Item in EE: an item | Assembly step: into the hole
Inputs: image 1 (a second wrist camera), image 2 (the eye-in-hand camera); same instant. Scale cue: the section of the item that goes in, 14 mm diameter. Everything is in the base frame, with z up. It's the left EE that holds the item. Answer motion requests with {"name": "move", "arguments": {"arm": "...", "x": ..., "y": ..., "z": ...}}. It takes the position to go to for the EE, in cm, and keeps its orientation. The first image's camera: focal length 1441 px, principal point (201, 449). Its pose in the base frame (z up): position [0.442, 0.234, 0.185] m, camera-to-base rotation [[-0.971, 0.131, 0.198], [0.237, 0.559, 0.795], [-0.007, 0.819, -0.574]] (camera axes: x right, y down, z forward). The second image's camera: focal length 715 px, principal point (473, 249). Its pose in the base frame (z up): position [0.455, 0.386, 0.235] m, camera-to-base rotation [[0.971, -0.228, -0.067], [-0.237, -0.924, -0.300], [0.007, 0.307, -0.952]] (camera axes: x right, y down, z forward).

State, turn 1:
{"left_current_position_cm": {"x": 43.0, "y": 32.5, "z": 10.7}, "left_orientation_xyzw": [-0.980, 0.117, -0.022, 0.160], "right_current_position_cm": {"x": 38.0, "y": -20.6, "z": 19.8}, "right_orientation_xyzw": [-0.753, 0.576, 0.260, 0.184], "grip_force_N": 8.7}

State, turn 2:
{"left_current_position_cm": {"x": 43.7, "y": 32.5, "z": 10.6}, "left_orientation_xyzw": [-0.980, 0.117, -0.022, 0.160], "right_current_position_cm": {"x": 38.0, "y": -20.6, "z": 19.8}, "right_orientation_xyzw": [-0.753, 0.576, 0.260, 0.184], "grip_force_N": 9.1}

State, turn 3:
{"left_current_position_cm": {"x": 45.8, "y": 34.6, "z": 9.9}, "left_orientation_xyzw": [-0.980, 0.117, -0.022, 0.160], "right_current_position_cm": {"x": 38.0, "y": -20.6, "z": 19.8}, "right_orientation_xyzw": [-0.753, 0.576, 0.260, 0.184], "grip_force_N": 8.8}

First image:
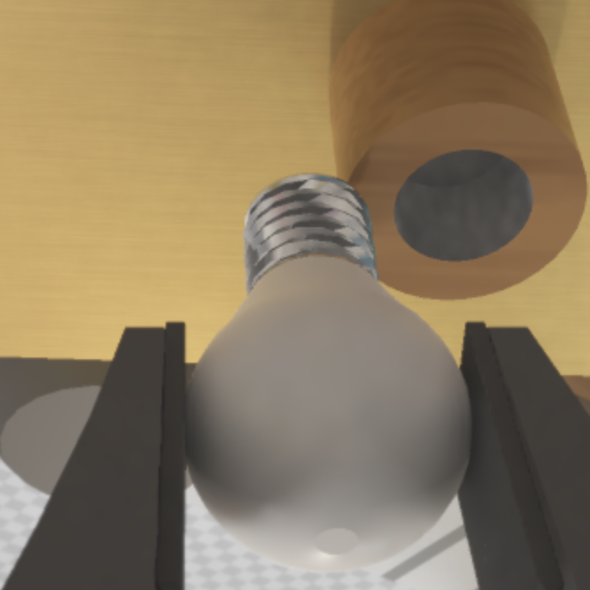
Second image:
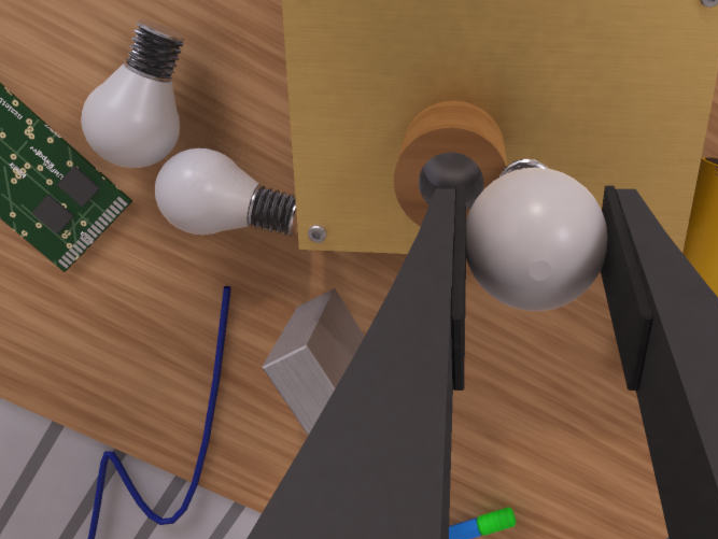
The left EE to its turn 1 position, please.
{"name": "move", "arguments": {"arm": "left", "x": 43.0, "y": 32.5, "z": 10.7}}
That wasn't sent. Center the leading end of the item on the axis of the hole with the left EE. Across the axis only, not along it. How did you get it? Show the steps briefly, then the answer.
Now at {"x": 45.8, "y": 34.6, "z": 9.9}
Move by {"x": -1.7, "y": 0.4, "z": 0.0}
x: 45.8 - 1.7 = 44.1
y: 34.6 + 0.4 = 35.0
z: 9.9 + 0.0 = 9.9
Final answer: {"name": "move", "arguments": {"arm": "left", "x": 44.1, "y": 35.0, "z": 9.9}}
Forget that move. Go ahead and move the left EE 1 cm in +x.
{"name": "move", "arguments": {"arm": "left", "x": 46.8, "y": 34.6, "z": 9.9}}
